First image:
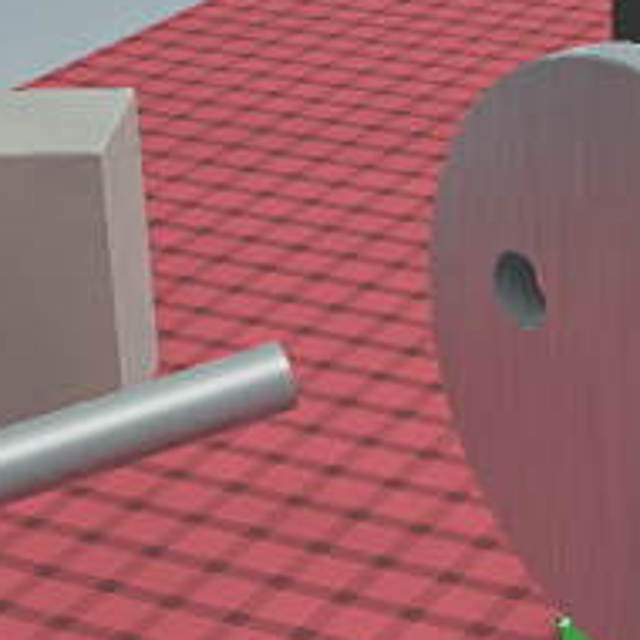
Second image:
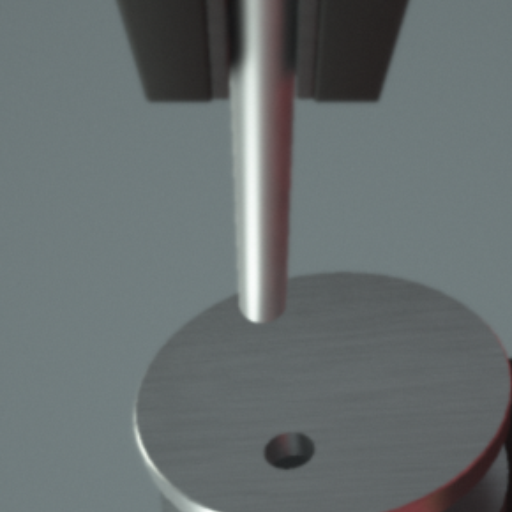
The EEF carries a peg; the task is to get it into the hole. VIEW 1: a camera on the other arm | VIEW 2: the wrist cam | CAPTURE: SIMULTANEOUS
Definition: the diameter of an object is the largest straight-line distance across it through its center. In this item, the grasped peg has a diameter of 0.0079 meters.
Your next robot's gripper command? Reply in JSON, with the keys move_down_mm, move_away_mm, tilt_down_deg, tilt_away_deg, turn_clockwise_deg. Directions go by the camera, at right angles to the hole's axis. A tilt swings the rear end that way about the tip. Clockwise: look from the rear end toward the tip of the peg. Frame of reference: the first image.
{"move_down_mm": -0.5, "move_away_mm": 1.3, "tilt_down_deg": 1, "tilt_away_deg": -20, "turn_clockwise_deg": 0}
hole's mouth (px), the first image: (519,290)
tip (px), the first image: (286,374)
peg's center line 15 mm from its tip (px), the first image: (155,417)
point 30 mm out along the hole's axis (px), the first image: (310,361)
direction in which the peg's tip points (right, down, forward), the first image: [0.91, -0.29, 0.31]
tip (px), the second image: (262,303)
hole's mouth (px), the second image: (289,450)
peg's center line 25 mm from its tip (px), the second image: (262,202)
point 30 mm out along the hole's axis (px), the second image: (267,327)
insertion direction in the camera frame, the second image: [0.14, 0.72, 0.68]
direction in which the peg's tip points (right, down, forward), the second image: [0.00, 0.48, 0.88]
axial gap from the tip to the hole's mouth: 34.1 mm
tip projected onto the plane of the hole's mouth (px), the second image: (288,445)
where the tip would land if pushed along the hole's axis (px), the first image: (526,291)
